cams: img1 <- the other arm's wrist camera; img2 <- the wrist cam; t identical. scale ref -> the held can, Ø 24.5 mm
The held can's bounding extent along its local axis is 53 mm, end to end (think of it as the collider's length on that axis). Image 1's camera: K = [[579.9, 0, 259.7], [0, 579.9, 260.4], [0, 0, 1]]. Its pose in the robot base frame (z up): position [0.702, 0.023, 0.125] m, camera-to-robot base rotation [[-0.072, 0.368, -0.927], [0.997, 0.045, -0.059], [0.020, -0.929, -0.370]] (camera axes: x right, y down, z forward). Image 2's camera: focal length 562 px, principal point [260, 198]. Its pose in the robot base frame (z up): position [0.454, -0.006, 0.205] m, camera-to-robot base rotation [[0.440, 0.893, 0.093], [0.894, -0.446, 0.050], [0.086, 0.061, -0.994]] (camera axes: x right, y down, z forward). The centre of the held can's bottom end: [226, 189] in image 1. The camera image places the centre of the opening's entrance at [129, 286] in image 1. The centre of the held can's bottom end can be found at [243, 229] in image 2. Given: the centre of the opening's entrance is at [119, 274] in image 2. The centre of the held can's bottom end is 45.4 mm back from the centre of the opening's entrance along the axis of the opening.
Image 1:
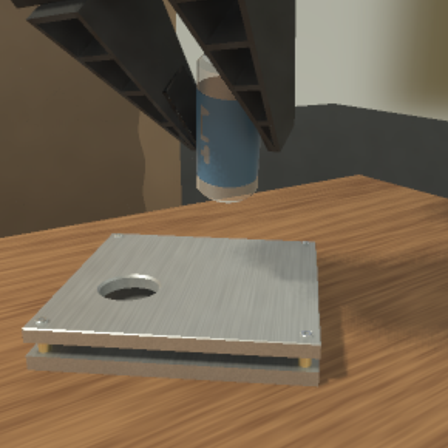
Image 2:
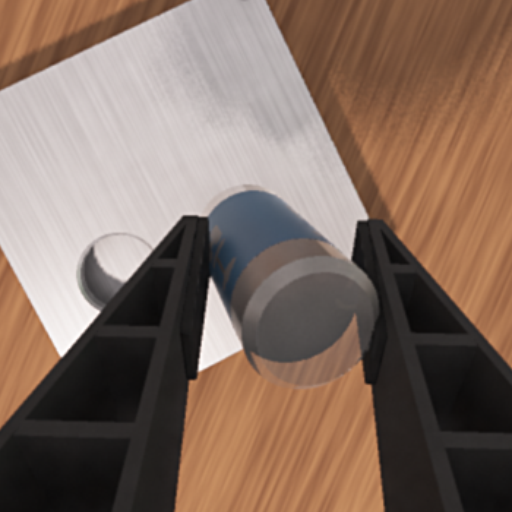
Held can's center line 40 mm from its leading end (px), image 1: [230, 94]
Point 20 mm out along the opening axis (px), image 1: [126, 244]
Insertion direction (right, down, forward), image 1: [-0.02, 0.93, 0.37]
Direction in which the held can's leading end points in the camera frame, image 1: [-0.07, 0.80, 0.60]
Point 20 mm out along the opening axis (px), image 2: [108, 287]
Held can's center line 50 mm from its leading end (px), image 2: [309, 320]
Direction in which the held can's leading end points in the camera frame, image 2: [-0.25, -0.26, 0.93]
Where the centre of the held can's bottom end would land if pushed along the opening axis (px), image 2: [235, 213]
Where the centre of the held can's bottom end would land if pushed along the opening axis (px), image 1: [226, 290]

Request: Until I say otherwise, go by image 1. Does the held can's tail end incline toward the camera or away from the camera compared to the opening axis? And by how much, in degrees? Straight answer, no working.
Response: Toward, 15 degrees

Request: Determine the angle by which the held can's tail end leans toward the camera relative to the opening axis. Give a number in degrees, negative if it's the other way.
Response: +15

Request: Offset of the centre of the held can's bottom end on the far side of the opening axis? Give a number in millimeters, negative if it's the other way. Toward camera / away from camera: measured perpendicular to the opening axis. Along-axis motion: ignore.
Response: -8.6

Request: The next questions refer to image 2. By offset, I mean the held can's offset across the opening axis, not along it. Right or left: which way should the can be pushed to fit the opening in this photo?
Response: It should be pushed to the left.

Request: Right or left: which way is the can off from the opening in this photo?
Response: It's off to the right.
